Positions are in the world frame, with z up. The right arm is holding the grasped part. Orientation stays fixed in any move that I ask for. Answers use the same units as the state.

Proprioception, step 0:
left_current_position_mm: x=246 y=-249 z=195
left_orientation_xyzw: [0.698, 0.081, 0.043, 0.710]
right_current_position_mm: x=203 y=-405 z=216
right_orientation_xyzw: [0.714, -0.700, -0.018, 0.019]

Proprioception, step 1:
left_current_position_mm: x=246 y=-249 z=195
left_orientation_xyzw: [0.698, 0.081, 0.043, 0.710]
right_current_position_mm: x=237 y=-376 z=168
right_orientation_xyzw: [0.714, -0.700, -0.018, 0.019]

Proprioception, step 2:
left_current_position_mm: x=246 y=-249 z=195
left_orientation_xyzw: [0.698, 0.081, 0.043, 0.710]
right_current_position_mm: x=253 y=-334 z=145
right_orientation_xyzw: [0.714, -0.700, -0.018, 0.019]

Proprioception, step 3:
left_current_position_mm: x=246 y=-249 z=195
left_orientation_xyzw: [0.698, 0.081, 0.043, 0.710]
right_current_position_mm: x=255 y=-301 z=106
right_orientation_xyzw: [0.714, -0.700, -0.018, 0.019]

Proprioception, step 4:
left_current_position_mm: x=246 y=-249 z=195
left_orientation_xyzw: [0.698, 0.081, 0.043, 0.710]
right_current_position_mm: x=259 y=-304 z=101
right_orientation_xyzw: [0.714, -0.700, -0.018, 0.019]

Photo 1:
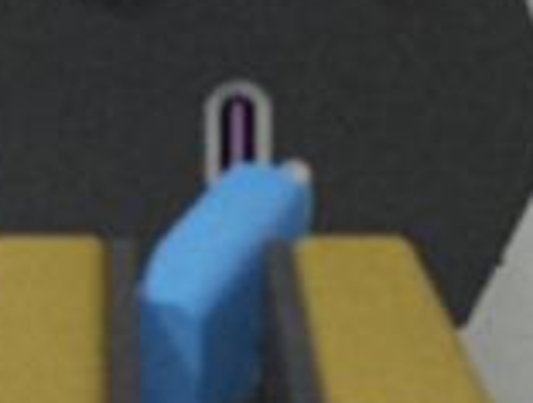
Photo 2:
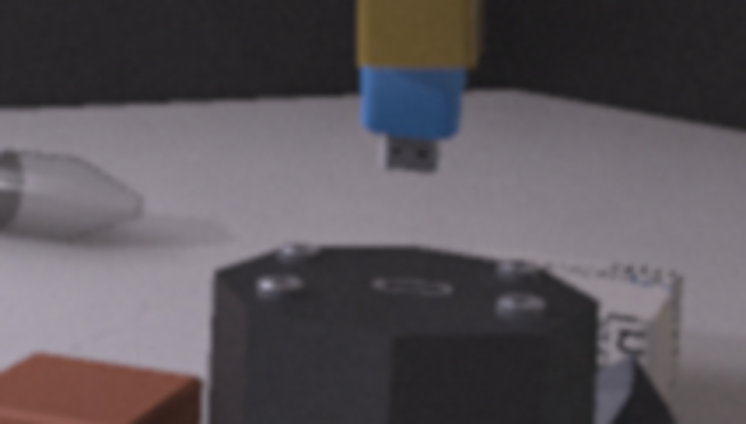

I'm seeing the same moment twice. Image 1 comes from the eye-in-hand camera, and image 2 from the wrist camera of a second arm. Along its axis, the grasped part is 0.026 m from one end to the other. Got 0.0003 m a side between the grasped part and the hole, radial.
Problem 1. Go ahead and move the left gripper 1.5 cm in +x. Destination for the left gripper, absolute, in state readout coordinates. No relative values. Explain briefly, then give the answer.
Now at x=246 y=-249 z=195
Move by x=15 y=0 z=0
x: 246 + 15 = 261
y: -249 + 0 = -249
z: 195 + 0 = 195
So: x=261 y=-249 z=195
